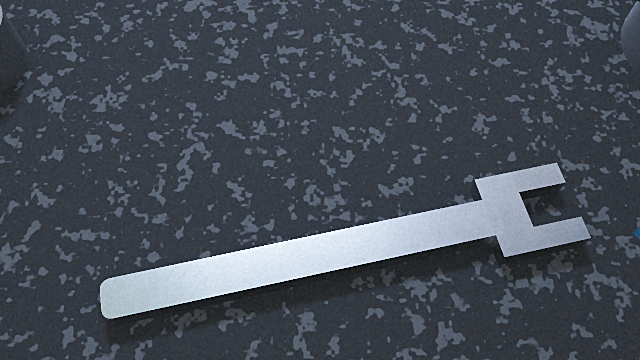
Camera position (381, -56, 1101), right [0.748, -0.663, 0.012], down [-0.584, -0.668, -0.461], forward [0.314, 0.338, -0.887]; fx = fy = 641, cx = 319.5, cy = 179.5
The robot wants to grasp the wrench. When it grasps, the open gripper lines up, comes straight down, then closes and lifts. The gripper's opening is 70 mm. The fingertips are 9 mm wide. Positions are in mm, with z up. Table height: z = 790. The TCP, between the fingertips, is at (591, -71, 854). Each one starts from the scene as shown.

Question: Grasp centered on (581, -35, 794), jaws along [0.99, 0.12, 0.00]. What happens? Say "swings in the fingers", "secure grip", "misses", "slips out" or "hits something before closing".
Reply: hits something before closing

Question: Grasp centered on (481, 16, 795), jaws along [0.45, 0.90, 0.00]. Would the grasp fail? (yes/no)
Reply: no

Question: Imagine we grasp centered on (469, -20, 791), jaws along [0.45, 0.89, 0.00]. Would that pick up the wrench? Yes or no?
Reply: No

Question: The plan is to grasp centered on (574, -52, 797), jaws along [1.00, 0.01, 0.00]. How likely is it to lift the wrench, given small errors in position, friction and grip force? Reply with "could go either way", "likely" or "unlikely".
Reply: unlikely

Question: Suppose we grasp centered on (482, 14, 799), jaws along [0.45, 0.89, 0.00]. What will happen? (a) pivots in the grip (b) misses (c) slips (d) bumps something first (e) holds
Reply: e

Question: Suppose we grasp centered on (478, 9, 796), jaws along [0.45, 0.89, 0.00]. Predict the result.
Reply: It's held firmly, and lifts cleanly.

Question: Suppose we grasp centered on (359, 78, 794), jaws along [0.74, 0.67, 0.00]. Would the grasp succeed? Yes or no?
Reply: No

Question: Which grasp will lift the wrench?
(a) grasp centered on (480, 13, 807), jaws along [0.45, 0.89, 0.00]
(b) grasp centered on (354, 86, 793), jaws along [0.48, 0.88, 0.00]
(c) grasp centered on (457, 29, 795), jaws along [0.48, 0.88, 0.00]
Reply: (c)
